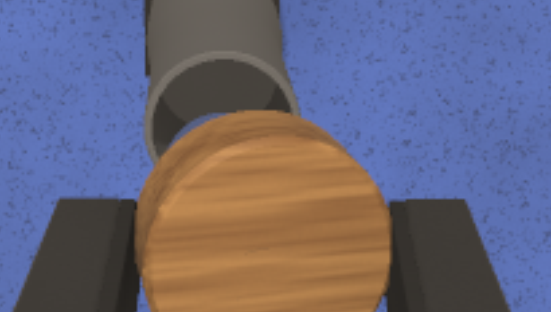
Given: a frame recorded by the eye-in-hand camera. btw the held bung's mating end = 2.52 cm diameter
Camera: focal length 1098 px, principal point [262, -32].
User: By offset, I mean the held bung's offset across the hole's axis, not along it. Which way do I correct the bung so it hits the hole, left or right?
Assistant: right
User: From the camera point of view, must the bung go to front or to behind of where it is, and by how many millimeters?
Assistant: To front, 2.4 mm
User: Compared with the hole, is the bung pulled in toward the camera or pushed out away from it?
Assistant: Pushed out
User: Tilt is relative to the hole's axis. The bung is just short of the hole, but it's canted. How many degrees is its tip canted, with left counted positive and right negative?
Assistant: +9°
